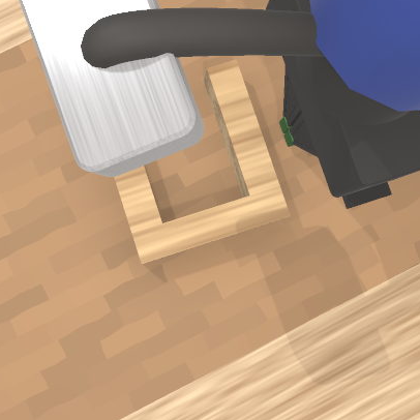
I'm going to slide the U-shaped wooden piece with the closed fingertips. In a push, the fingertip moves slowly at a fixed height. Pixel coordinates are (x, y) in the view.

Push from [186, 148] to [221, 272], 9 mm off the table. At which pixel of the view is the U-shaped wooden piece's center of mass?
[193, 176]

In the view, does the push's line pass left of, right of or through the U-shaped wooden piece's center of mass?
Through it

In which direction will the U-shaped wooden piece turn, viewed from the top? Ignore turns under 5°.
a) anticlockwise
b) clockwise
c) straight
c
